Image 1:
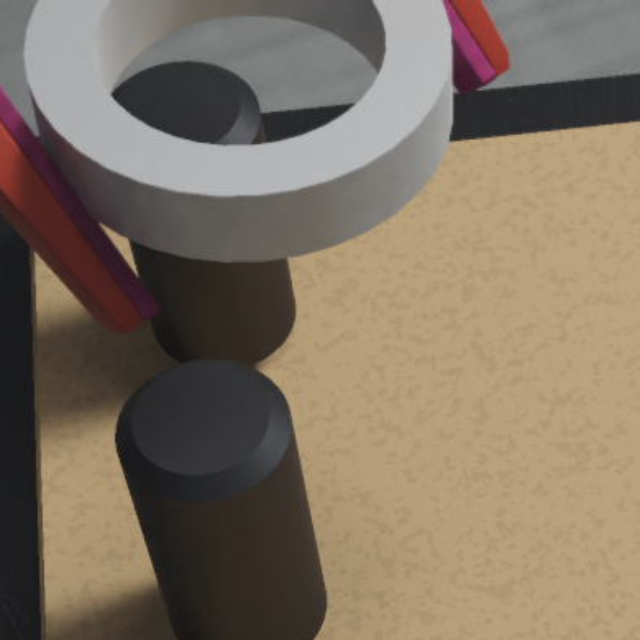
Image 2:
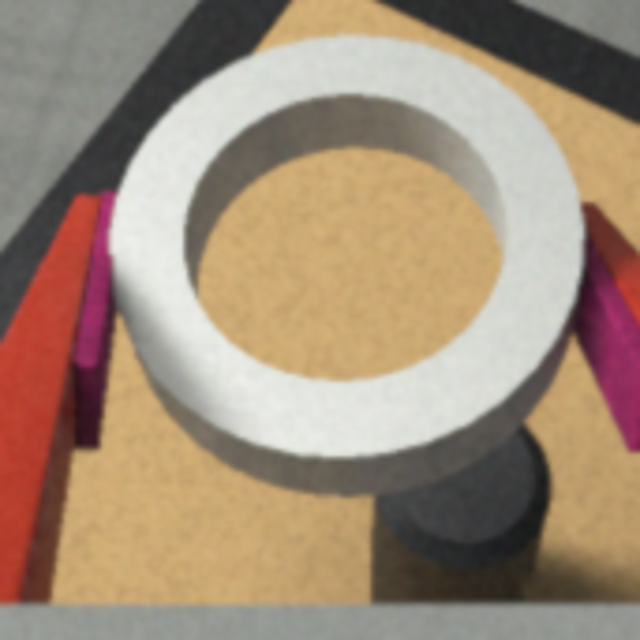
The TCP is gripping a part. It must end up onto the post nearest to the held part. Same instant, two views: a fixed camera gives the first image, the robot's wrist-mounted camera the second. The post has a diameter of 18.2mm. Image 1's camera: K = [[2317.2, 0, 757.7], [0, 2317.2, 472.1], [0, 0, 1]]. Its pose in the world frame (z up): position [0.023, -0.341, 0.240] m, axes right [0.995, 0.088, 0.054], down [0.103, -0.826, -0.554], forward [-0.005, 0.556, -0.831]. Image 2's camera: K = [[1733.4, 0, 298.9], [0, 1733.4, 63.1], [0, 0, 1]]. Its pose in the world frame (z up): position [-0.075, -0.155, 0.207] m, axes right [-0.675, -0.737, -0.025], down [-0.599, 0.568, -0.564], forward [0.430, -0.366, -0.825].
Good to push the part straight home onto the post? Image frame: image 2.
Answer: Not yet. Swing the part's top 4° right, pivoting on its lower end. Shift the part 0.0114 m right. Then slide it straight on.
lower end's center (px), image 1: (248, 111)
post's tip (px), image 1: (201, 418)
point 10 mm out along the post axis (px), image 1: (186, 361)
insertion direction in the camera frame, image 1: [-0.05, 0.55, 0.83]
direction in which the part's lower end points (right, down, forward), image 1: [-0.10, 0.59, 0.80]
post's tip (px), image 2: (463, 473)
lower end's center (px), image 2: (350, 280)
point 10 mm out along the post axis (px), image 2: (469, 434)
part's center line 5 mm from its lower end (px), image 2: (346, 252)
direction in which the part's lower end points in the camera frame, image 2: [0.09, 0.56, 0.83]
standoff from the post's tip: 0.0398 m
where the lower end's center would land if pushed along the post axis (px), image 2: (351, 461)
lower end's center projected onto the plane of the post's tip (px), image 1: (297, 369)
